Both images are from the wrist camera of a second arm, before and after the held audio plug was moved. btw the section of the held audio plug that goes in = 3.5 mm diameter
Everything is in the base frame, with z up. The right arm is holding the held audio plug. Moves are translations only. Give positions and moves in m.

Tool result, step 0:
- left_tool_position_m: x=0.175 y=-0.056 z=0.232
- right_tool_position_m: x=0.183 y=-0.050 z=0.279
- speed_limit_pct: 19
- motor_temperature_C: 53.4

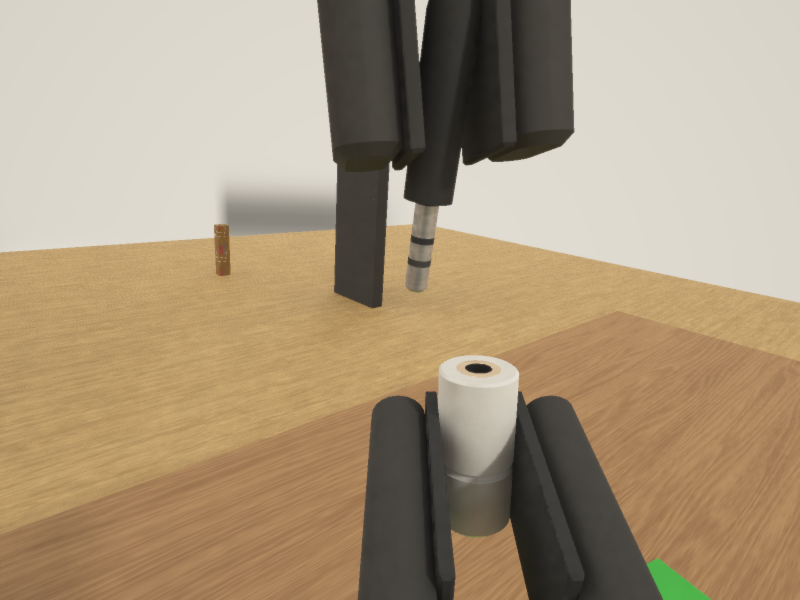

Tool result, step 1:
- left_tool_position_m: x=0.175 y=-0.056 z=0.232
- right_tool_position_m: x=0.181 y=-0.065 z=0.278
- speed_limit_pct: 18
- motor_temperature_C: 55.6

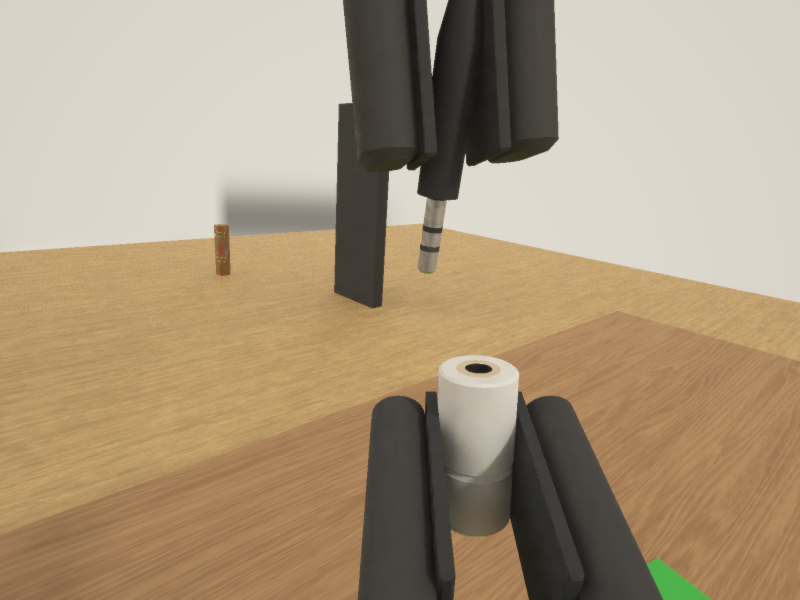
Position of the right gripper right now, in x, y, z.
x=0.181 y=-0.065 z=0.278

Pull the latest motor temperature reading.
55.6 C
